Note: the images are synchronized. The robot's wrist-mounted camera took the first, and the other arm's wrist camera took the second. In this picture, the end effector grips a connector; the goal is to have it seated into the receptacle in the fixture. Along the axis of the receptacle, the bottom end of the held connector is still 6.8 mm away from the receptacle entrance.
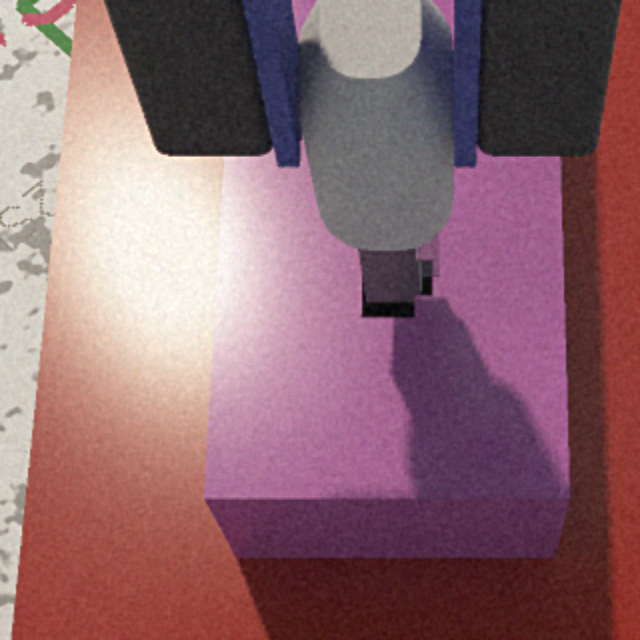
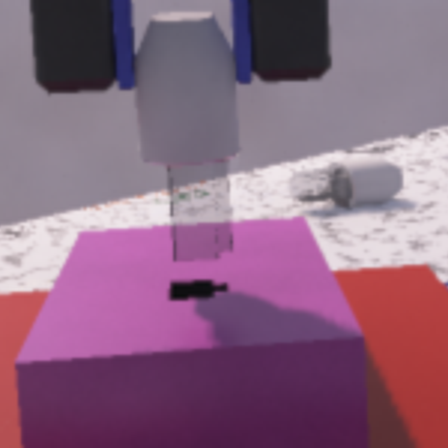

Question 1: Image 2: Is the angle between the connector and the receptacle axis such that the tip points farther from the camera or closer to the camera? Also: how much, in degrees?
Farther, 5°
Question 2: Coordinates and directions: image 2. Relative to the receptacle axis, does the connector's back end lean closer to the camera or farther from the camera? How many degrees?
Closer, 5°
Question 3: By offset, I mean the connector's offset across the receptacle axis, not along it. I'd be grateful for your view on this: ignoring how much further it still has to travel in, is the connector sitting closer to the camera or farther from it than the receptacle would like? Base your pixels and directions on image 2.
closer
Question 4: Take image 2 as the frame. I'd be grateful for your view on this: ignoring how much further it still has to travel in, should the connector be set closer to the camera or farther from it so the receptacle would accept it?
farther
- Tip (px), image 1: (394, 258)
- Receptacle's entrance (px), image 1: (388, 277)
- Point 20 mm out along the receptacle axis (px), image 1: (377, 158)
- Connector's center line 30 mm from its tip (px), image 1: (374, 67)
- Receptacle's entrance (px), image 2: (191, 289)
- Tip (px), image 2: (196, 249)
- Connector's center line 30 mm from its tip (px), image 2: (184, 51)
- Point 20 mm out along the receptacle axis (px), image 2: (183, 160)
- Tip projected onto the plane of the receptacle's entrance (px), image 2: (198, 293)
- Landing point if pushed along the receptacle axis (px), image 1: (397, 294)
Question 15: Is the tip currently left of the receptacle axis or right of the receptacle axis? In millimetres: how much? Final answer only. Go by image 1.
Right, 0.9 mm
